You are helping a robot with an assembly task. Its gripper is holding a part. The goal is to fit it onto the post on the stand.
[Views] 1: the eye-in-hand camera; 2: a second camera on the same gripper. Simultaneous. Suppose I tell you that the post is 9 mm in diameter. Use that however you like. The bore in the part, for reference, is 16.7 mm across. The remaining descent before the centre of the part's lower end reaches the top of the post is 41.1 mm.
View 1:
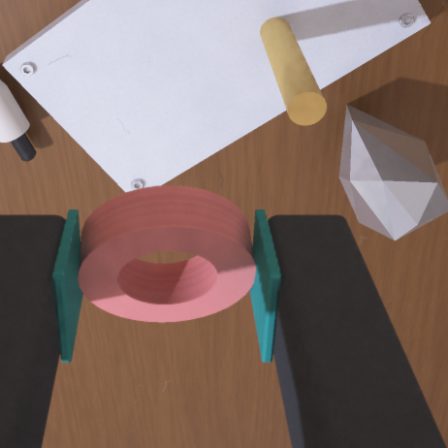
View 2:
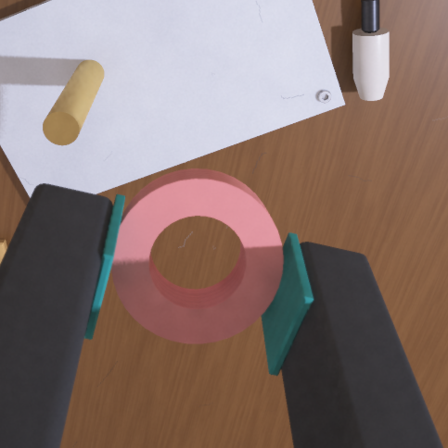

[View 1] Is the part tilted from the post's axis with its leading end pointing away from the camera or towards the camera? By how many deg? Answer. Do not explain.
Towards, 14°
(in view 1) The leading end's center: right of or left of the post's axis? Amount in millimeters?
Left, 32.8 mm
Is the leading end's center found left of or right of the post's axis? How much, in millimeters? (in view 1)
Left, 32.8 mm
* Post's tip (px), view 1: (307,109)
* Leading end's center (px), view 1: (165,237)
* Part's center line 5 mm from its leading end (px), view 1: (166,262)
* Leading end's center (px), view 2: (195,246)
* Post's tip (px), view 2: (60,128)
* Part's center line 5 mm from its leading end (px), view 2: (196,256)
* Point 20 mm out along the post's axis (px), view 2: (41,164)
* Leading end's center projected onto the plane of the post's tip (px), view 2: (193,152)
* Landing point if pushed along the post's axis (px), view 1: (164,117)
